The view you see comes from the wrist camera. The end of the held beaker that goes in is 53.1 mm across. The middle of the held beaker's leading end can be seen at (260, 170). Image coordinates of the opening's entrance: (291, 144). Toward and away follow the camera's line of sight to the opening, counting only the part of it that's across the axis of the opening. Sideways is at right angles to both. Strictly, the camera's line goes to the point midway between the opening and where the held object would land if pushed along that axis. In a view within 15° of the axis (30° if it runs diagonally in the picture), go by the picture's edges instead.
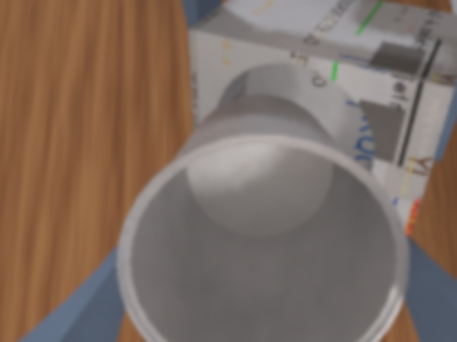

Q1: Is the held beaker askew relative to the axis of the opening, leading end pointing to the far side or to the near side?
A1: Far side
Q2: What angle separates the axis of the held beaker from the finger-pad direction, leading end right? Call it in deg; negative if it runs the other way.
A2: 0
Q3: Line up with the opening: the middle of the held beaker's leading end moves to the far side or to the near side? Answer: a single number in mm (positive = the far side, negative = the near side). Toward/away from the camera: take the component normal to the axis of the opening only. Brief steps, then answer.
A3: Leading end at (260, 170), opening at (291, 144)
Gap along the axis ≈ 23.4 mm
Pushed straight in, it lands at (284, 137)
Its miss has a component of 1.4 px to the near side
Scale that way ≈ 2.09 px/mm
Offset = 1.4 / 2.09 = 0.7 mm
So: +0.7
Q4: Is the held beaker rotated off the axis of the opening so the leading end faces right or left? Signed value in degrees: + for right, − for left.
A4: -12
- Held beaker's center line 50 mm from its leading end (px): (262, 231)
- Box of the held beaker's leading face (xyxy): [185, 94, 335, 237]
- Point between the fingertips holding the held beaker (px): (263, 257)
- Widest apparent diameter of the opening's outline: 170 px
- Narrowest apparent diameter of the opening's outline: 136 px
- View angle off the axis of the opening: 37 deg
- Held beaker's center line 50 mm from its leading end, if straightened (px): (192, 263)
